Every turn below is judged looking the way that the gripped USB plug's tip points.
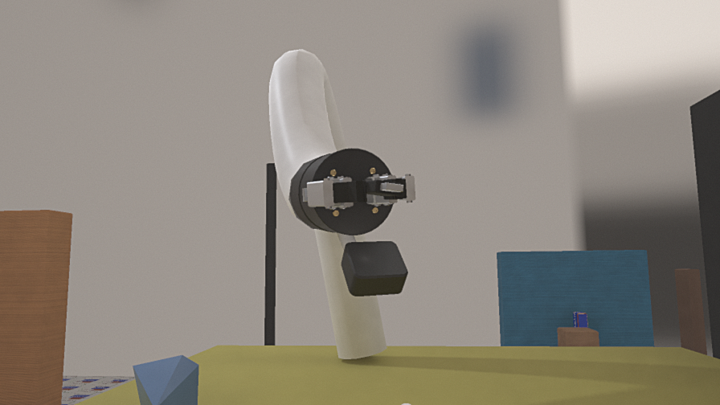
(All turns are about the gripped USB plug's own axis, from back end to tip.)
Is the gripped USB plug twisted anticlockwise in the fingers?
yes
